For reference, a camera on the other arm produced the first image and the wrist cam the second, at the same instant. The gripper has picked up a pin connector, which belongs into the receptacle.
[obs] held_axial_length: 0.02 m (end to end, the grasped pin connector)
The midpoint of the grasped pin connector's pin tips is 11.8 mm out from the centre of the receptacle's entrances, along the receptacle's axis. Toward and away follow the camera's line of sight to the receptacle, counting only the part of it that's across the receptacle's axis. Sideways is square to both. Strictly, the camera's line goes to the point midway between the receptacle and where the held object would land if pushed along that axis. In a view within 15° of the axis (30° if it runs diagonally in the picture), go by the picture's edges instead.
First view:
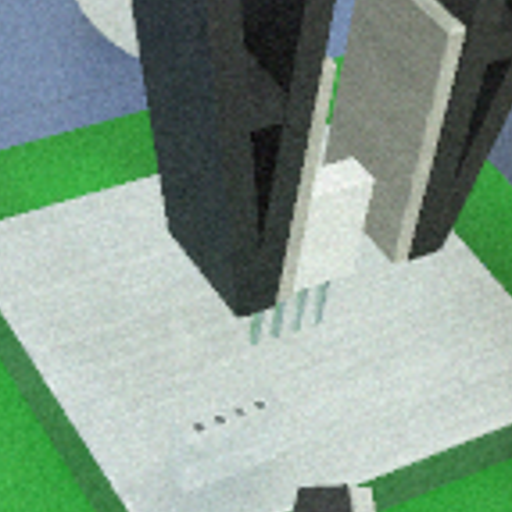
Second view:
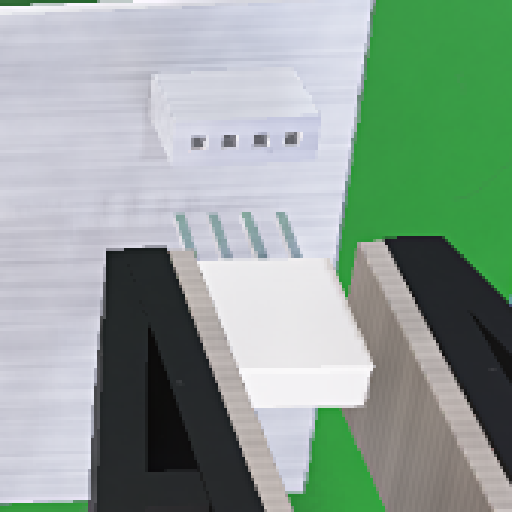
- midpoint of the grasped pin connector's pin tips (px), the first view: (284, 332)
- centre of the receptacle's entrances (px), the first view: (230, 414)
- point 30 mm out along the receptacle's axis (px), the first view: (274, 213)
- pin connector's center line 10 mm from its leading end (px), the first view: (299, 258)
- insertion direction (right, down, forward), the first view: [-0.11, 0.64, 0.76]
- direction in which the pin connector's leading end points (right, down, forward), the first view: [-0.11, 0.70, 0.70]
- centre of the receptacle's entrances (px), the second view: (245, 141)
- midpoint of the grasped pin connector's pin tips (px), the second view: (228, 216)
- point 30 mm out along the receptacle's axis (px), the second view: (356, 359)
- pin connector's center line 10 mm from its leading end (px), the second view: (257, 298)
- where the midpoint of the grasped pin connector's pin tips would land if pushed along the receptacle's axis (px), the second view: (193, 139)
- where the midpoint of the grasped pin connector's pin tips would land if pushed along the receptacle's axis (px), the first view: (266, 405)
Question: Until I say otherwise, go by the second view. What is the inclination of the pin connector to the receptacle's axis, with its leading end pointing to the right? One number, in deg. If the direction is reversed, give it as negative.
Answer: 4
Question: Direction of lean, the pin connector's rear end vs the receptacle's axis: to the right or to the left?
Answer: left
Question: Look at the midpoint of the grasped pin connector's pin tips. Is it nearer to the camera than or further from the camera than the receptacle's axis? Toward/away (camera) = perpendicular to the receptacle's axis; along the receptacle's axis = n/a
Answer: nearer
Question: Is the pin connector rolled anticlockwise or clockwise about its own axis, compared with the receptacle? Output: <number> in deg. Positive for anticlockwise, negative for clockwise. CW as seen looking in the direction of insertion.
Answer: 0
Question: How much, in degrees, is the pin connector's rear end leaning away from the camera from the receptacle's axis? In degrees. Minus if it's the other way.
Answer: 3
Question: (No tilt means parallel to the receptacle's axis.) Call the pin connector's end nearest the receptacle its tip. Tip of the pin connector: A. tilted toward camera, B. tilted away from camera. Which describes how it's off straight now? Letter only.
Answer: A
